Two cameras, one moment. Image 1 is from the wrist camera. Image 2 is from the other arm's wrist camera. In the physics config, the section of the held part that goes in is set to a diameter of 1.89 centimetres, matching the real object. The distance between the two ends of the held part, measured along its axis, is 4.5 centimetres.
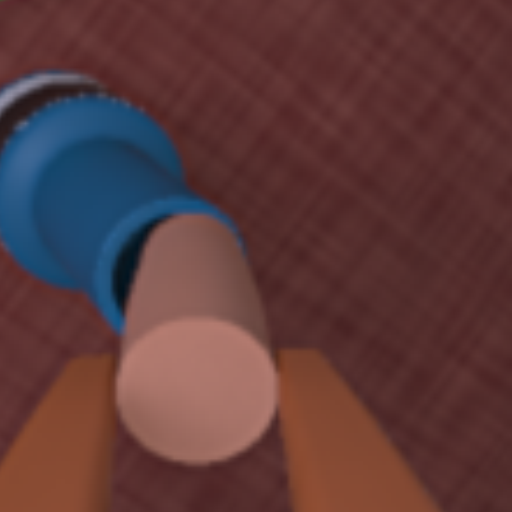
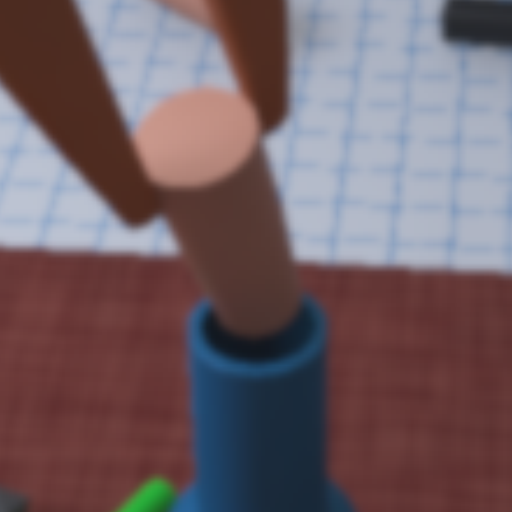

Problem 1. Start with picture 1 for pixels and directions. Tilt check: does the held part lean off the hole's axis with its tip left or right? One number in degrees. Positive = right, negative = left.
+17
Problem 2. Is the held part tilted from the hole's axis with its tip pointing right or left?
right
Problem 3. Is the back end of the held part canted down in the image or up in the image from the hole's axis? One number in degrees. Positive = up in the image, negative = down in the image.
-4
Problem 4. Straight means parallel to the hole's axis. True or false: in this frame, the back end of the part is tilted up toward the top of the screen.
False
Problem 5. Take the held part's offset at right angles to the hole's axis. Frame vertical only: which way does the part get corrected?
Toward the bottom
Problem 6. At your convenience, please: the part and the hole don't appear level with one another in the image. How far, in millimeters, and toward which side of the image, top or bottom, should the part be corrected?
Toward the bottom, 3.0 mm
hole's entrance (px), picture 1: [173, 276]
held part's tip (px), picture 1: [192, 260]
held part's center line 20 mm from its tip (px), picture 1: [194, 312]
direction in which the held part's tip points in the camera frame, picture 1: [-0.02, -0.33, 0.94]
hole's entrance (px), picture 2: [258, 325]
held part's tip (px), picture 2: [259, 300]
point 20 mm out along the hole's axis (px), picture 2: [255, 234]
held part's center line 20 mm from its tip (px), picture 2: [232, 231]
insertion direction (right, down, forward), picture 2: [0.03, 0.79, 0.61]
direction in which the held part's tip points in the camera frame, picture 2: [0.23, 0.61, 0.76]
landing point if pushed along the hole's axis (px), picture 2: [259, 310]
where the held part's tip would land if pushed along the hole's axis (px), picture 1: [188, 255]
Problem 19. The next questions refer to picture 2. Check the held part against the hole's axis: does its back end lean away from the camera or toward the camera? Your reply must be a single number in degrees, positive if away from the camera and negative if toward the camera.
-13
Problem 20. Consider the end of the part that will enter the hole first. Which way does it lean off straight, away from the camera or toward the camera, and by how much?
Away from the camera, 13°
